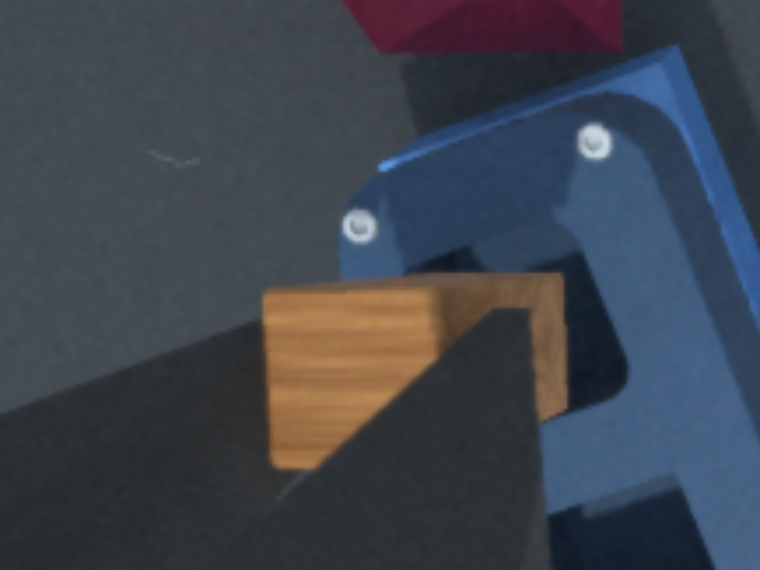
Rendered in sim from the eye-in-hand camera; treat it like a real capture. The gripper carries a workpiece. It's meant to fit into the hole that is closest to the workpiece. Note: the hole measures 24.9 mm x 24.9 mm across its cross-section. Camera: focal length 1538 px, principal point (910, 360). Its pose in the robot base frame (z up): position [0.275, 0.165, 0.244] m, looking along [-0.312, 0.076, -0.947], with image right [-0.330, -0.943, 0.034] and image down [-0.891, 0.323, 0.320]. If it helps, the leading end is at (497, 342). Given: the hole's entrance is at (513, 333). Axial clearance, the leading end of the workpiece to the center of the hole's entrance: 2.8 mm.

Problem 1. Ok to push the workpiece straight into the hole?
Not yet. Tilt the workpiece's rear end 3 degrees right and 9 degrees down in the image, pivoting on its leading end. Turn it 19 degrees counterclockwise, as seen from its rear end. Then push it straight in.
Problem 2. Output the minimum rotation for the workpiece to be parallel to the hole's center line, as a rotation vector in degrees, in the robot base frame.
[0, -10, 0]
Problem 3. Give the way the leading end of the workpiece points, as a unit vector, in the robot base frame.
[-0.24, 0.00, -0.97]
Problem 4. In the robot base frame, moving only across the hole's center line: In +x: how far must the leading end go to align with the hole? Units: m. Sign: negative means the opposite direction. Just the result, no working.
0.0000
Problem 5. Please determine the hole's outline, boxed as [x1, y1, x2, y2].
[384, 210, 639, 450]
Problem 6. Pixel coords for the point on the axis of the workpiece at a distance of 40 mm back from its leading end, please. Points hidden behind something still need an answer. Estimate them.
(373, 373)
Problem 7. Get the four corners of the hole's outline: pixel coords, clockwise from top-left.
(384, 275), (565, 210), (639, 389), (463, 450)
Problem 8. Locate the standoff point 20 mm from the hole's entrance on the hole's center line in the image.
(471, 372)
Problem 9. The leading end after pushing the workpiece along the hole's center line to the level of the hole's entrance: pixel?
(502, 337)
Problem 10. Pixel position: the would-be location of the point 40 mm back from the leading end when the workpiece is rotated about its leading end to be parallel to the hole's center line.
(397, 435)
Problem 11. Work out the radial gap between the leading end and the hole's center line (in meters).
0.0015 m
